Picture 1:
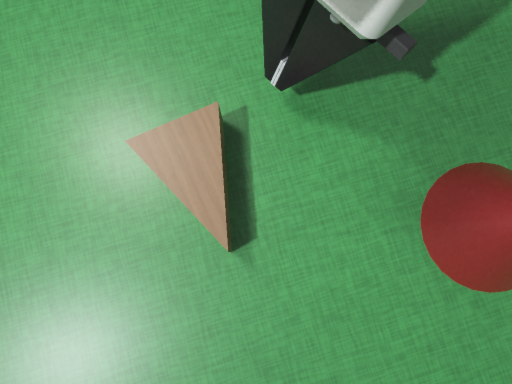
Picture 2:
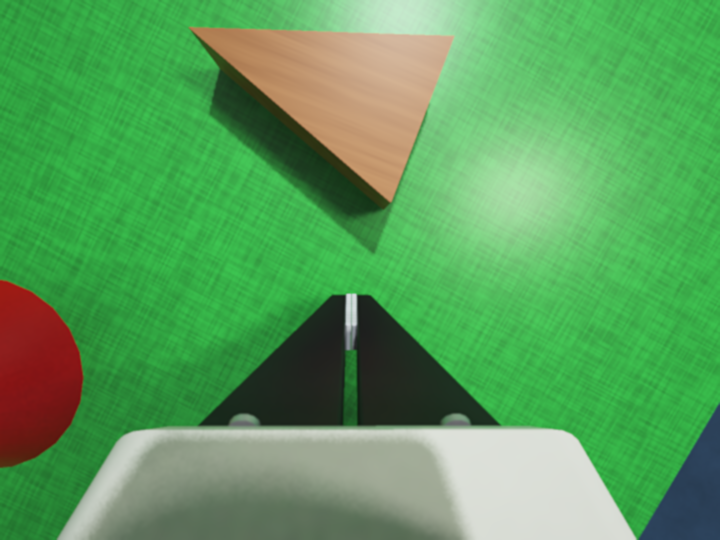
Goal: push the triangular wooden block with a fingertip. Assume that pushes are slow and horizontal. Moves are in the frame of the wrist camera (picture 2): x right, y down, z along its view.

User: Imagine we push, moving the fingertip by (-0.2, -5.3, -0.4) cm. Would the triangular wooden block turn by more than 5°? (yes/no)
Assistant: yes
